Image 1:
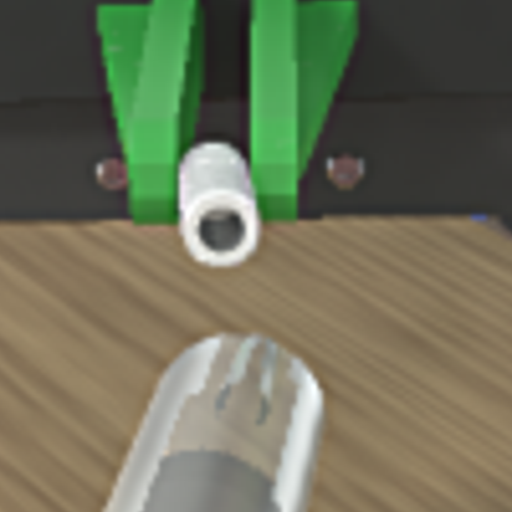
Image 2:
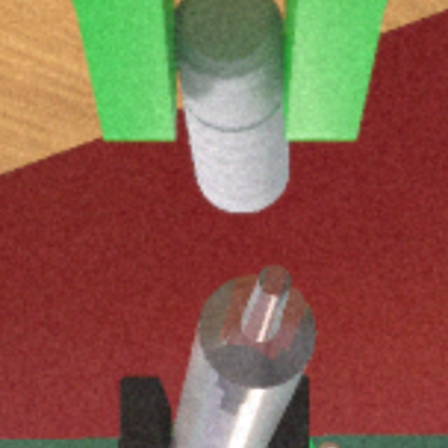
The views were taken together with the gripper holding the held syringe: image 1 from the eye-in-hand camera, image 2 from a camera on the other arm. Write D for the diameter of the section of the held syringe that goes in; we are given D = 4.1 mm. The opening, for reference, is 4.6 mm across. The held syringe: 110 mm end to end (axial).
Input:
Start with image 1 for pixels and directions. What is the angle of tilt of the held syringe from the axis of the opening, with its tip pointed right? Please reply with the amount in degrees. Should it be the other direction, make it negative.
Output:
8
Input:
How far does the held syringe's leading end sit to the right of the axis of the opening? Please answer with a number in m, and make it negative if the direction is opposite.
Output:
0.0018
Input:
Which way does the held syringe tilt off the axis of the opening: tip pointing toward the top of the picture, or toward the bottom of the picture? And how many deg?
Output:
up, 1°
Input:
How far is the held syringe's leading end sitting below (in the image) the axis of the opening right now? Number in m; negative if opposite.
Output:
0.0027
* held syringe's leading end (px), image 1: x=258, y=353
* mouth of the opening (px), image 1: x=221, y=229
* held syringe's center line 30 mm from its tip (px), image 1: x=222, y=468
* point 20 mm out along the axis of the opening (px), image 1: x=230, y=278
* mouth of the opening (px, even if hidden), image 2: x=243, y=171
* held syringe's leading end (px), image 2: x=275, y=280
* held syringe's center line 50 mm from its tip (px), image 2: x=232, y=401
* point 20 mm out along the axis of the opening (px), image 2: x=252, y=255
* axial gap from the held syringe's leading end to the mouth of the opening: 0.0352 m
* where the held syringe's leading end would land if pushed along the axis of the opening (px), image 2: x=264, y=138
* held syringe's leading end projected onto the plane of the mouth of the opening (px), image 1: x=240, y=257
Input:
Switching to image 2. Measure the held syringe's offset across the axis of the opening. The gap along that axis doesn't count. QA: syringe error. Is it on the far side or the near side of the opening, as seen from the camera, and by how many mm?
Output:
Far side, 2.6 mm
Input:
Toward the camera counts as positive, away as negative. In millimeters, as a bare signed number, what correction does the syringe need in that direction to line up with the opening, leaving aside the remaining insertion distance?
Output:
2.6
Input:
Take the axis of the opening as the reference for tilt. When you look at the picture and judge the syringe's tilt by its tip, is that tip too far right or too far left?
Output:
The tip is too far right.
